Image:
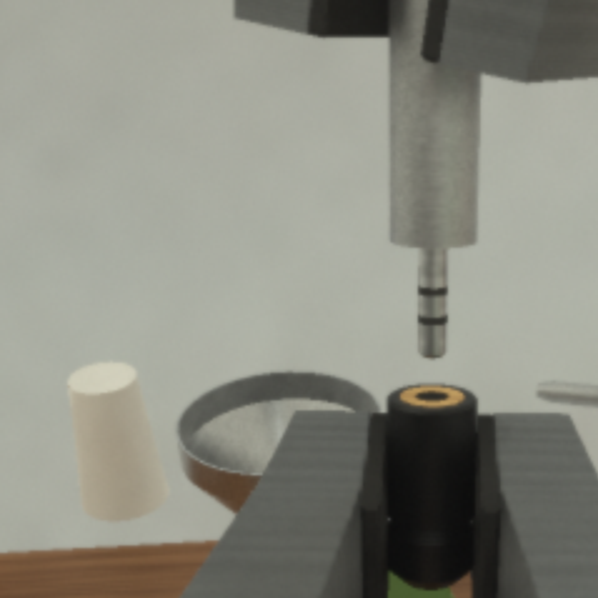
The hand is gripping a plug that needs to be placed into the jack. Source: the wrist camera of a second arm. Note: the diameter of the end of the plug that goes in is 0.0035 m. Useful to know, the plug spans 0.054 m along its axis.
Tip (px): (432, 355)
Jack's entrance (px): (432, 396)
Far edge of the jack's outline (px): (432, 391)
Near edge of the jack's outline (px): (432, 401)
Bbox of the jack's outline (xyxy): [414, 391, 449, 401]
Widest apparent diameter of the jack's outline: 35 px
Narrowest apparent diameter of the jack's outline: 11 px
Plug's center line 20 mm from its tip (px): (434, 188)
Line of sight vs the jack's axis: 72°
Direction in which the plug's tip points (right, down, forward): [-0.01, 0.94, 0.35]
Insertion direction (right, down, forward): [-0.01, 0.94, 0.35]
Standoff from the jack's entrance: 3.6 mm
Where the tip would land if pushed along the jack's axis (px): (431, 384)
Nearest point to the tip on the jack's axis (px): (432, 367)

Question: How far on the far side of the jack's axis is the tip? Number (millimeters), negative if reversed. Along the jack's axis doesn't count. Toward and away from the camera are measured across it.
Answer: 4.9

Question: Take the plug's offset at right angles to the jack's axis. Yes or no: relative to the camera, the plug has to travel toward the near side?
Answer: Yes

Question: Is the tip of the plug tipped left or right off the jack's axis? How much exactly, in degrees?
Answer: 0°
